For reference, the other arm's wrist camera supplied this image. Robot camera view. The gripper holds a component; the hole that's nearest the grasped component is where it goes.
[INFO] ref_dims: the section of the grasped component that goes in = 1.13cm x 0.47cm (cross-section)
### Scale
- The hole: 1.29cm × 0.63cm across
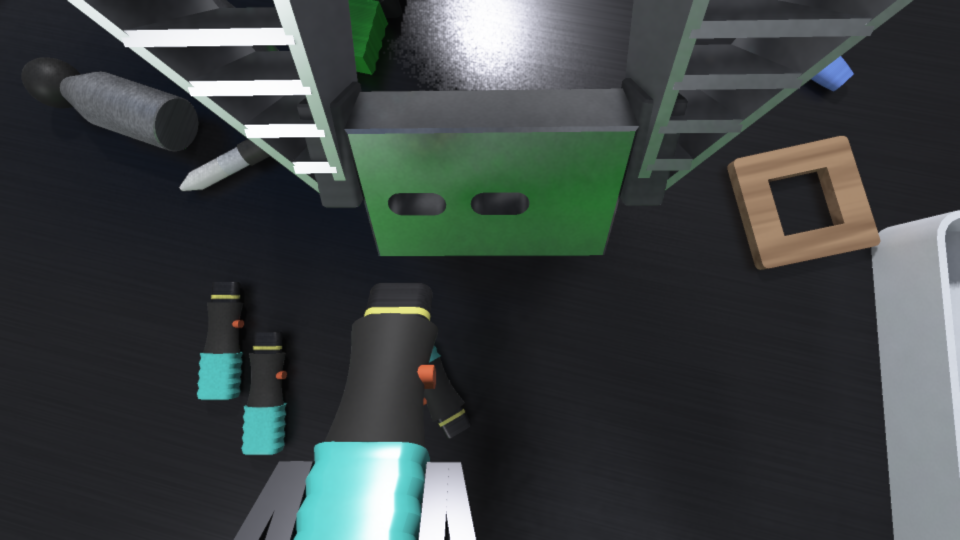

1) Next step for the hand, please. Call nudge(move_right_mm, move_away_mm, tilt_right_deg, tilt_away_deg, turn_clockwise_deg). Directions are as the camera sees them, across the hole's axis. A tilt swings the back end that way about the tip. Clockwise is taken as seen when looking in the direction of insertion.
nudge(0.0, 0.0, 0, 0, 0)

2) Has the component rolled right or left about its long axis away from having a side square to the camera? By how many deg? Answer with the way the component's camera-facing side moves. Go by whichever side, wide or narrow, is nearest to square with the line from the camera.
15° left

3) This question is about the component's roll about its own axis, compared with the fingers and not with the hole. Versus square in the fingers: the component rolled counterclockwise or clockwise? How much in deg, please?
0°
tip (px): [402, 290]
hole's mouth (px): [417, 204]
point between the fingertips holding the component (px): [372, 466]
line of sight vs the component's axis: 51°
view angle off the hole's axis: 40°
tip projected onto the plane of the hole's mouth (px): [417, 204]
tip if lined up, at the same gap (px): [402, 290]
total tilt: 0°
